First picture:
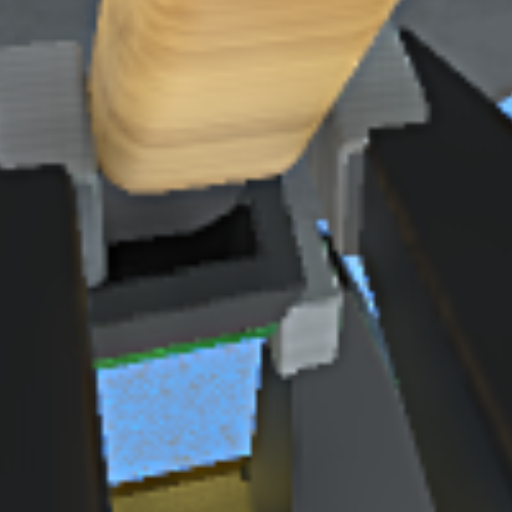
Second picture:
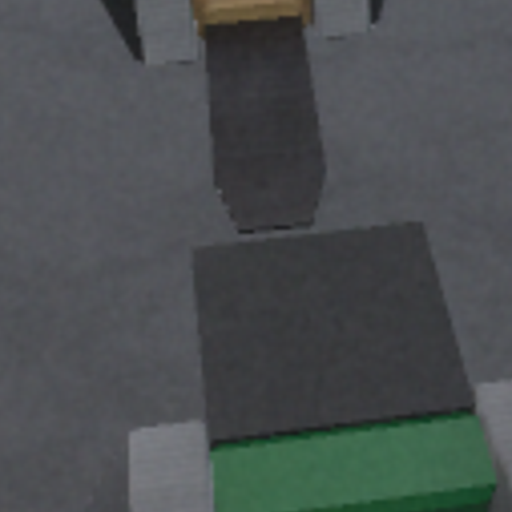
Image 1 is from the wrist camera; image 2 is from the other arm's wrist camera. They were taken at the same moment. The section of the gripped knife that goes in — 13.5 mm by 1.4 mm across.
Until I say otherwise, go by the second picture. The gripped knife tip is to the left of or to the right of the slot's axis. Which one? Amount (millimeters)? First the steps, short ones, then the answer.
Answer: Tip at (275, 228), slot at (306, 267)
Gap along the axis ≈ 5.8 mm
Pushed straight in, it lands at (282, 270)
Its miss has a component of 23.9 px left
Scale that way ≈ 8.99 px/mm
Offset = 23.9 / 8.99 = 2.7 mm
Answer: Left, 2.7 mm

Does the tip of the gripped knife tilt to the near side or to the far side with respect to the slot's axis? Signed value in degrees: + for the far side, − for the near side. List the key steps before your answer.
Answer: Tip at (275, 228)
30 mm back along its center line: (256, 50)
If it were straight, that would be at (246, 50)
The difference has a component of 1.3 px to the far side
At about 5.38 px/mm, that's 1.3 / 5.38 = 0.2 mm
Its back end leans asin(0.2 / 30) = 0° that way
Answer: 0

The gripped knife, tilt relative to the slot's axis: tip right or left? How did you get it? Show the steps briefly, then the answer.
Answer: Tip at (275, 228)
30 mm back along its center line: (256, 50)
If it were straight, that would be at (246, 50)
The difference has a component of 9.6 px right
At about 7.45 px/mm, that's 9.6 / 7.45 = 1.3 mm
Its back end leans asin(1.3 / 30) = 2° that way, so its tip points left
Answer: Left

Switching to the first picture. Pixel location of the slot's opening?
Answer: (172, 242)

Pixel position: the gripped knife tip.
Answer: (150, 233)

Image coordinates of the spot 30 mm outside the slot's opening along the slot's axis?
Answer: (196, 161)

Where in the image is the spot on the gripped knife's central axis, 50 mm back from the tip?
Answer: (218, 54)

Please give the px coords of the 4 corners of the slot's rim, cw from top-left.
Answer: (85, 232), (249, 201), (260, 251), (94, 284)

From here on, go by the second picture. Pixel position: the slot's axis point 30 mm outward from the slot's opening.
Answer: (271, 78)

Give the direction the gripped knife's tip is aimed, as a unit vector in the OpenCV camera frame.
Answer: [0.09, 0.71, -0.70]

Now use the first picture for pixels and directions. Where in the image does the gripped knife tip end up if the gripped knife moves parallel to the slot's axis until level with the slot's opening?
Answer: (147, 246)

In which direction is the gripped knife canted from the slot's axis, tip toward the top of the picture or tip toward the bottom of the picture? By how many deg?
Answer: Down, 1°

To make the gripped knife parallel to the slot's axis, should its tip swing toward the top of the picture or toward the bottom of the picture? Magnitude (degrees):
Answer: Up, 1°
